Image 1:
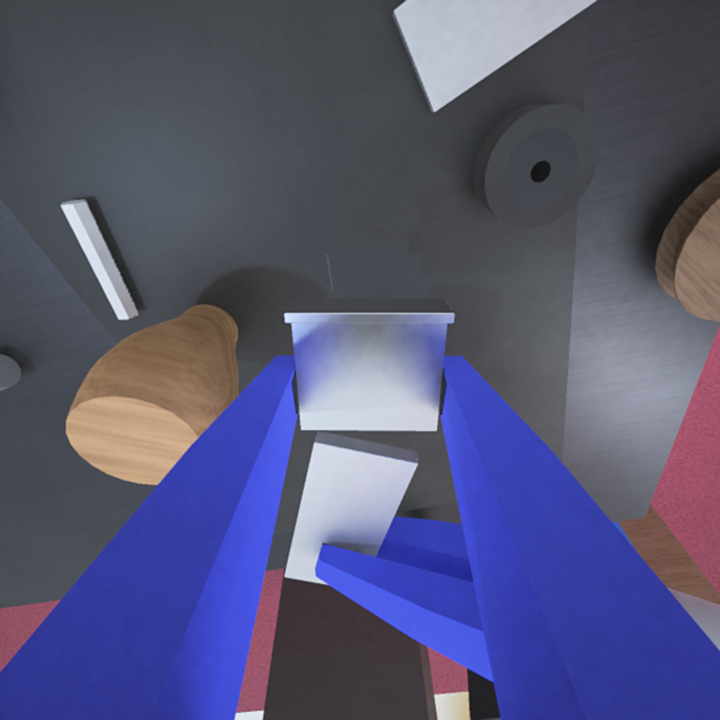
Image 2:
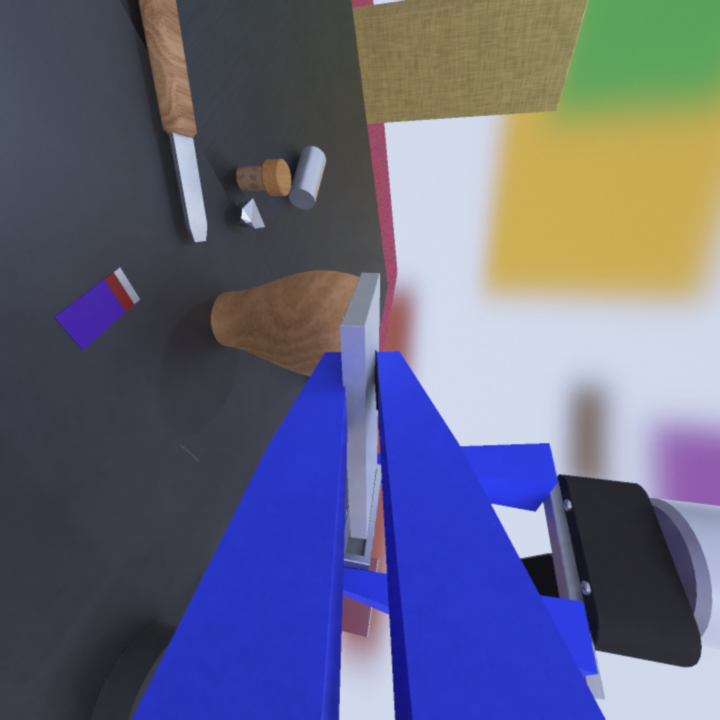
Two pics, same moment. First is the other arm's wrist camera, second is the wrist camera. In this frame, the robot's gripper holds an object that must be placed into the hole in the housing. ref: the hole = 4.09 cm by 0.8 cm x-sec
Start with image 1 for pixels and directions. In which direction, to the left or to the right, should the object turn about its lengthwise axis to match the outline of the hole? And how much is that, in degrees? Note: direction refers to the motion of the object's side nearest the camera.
Right, 1°
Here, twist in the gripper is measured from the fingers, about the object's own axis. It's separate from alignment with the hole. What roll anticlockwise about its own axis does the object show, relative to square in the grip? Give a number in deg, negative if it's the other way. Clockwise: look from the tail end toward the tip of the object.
-8
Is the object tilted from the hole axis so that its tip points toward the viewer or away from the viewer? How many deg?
Toward, 7°
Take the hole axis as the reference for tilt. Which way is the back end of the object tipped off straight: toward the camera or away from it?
The back end is tipped away from the camera.
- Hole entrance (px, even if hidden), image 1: (368, 419)
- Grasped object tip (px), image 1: (367, 446)
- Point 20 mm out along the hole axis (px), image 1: (368, 463)
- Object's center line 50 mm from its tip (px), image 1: (341, 524)
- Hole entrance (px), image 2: (362, 507)
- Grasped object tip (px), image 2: (365, 496)
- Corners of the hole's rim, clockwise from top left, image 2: (361, 466), (376, 469), (364, 556), (346, 552)
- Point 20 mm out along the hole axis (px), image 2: (366, 490)
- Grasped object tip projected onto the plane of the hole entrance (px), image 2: (363, 506)
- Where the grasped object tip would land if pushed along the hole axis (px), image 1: (367, 419)
